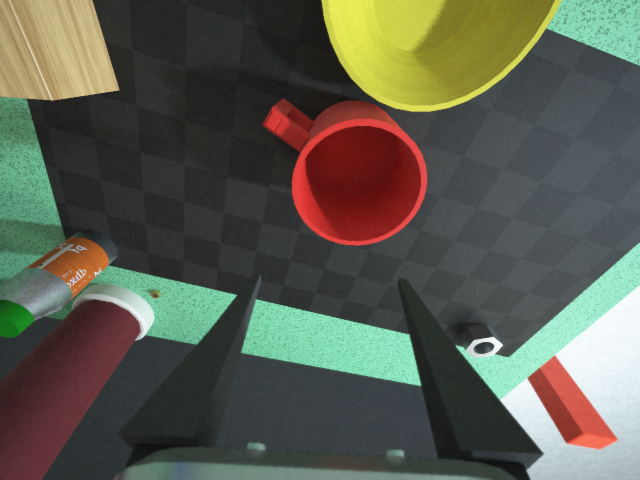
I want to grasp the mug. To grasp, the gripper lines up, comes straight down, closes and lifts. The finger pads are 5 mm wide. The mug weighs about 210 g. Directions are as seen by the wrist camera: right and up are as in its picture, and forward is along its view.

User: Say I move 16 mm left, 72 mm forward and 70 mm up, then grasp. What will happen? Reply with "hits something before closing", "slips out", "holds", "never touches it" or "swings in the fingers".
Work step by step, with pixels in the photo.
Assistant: Open fingertips: (259, 178) and (351, 180)
Their height above the table: 32 mm
Way in: clear.
The fingers overlap it by 47 mm from their tips.
Width at the pads: 7 mm
Once gripped, the pads press on it head-on.
Weight: about 210 g
Center of mass: (347, 161), 37 mm horizontally from the middle of where it's gripped
The pads can hold that.
Answer: holds
